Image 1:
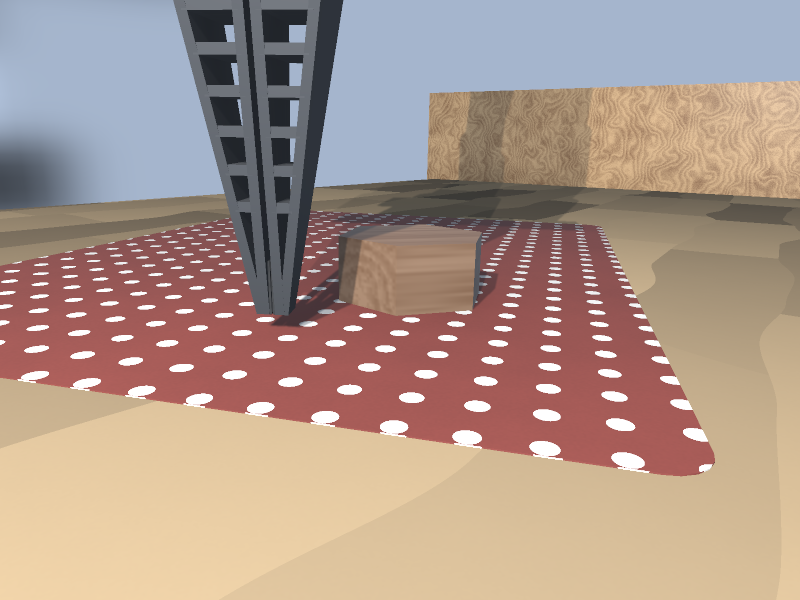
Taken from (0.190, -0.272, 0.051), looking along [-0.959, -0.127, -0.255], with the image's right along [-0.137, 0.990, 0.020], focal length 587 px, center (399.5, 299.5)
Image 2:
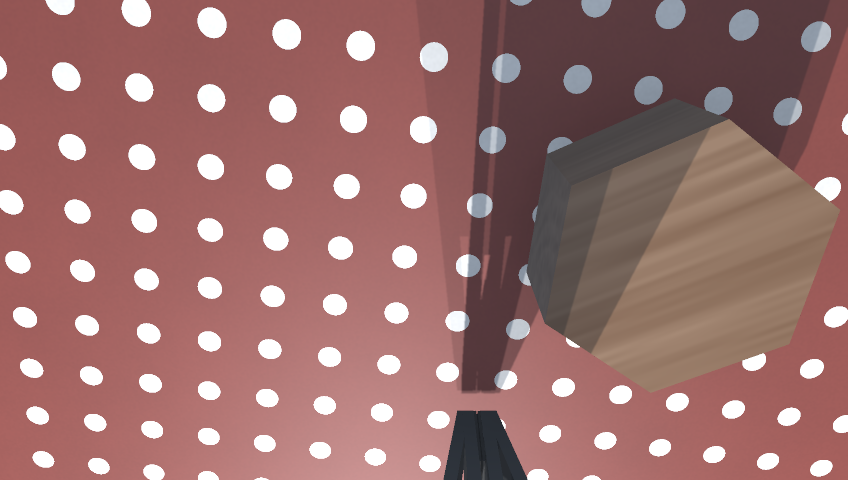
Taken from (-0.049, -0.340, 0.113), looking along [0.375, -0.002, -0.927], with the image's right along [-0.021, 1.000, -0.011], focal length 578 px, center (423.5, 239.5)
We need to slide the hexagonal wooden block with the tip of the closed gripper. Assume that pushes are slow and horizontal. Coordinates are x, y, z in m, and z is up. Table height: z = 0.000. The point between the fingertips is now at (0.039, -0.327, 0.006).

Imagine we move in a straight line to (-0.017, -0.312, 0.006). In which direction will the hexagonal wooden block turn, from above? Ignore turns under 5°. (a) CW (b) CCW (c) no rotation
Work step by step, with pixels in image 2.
The push goes from (476, 422) to (572, 188).
In image 2, it goes mostly up.
The center of mass is at (662, 245). Projected to the push's height, it's at (652, 235).
The push's line passes left of the center of mass.
Pushing up, left of the center of mass, turns it clockwise.
Answer: a
